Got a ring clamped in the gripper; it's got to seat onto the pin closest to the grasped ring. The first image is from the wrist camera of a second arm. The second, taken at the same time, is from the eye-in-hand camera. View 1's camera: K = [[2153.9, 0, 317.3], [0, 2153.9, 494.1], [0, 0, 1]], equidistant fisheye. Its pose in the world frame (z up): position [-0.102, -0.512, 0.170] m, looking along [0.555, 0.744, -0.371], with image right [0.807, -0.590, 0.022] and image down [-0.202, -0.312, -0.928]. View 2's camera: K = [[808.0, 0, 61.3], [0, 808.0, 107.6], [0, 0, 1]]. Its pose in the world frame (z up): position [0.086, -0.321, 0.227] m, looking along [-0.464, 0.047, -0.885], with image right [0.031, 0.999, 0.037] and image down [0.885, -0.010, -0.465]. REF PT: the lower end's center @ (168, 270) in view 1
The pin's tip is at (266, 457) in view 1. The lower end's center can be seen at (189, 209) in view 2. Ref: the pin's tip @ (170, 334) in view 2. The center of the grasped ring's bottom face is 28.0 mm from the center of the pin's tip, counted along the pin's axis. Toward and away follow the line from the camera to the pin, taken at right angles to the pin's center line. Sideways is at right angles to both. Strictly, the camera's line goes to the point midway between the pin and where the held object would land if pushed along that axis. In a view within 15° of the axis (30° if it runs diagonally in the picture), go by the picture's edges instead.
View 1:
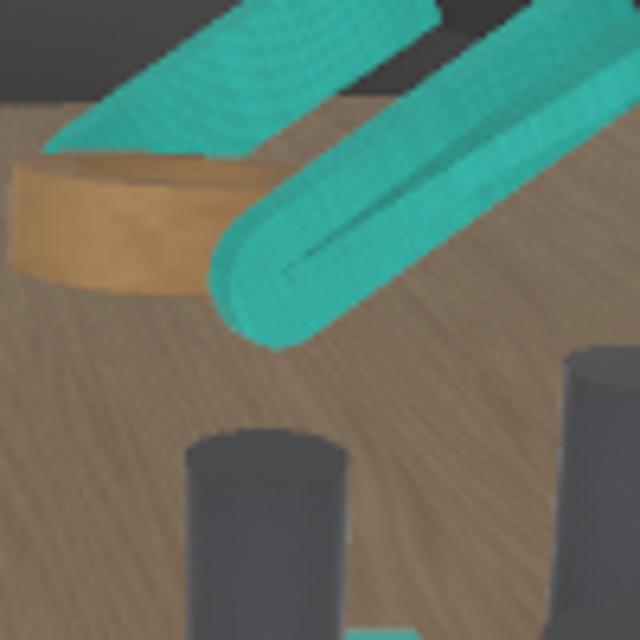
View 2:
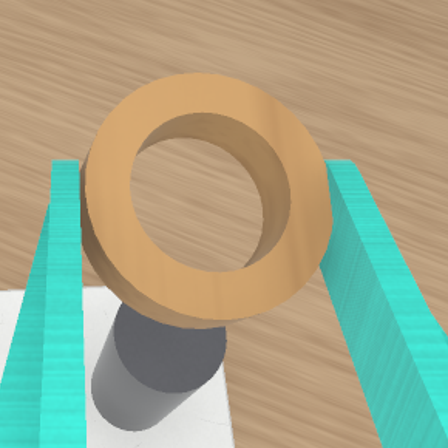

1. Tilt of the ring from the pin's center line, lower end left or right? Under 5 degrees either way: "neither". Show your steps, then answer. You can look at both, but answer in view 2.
Lower end at (189, 209)
10 mm back along its center line: (206, 194)
If it were straight, that would be at (200, 187)
The difference has a component of 7.9 px right
At about 6.31 px/mm, that's 7.9 / 6.31 = 1.3 mm
Its upper end leans asin(1.3 / 10) = 7° that way, so its lower end points left
So: left
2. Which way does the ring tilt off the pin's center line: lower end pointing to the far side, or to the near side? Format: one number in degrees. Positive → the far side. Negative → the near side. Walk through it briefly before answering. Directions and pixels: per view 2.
If it were straight, the ring would be seen about 23° from end-on
It's seen about 21° from end-on
Its upper end leans 23 - 21 = 2° to the near side, so its lower end points to the far side
So: +2
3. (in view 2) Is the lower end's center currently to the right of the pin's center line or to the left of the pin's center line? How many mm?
left, 8.3 mm
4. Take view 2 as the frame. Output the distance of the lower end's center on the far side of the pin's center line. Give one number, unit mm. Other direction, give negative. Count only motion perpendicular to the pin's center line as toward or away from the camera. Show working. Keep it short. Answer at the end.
View 2: lower end at (189, 209), pin at (170, 334)
View 1: lower end at (168, 270), pin at (266, 457)
Let g be the gap along the axis, d the offset away from view 2's camera, and s the offset to the right in view 2
s ≈ -8.3 mm
In view 2 it looks 18.9 mm out along the axis: 0.26 g + 0.96 d + 0.09 s = 18.9
In view 1 it looks 23.1 mm out along the axis: 0.93 g + 0.36 s = 23.1
Solving: g = 28.1 mm, d = 12.9 mm
So: +12.9
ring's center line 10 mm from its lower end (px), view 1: (172, 191)
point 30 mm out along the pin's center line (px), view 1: (270, 239)
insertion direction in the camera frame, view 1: [-0.02, 0.93, 0.37]
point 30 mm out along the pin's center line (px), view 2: (199, 293)
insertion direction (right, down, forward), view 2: [-0.04, 0.46, 0.88]
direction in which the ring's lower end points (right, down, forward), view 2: [-0.11, 0.36, 0.93]
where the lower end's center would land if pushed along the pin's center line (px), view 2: (165, 257)
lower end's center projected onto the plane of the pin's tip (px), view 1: (168, 478)
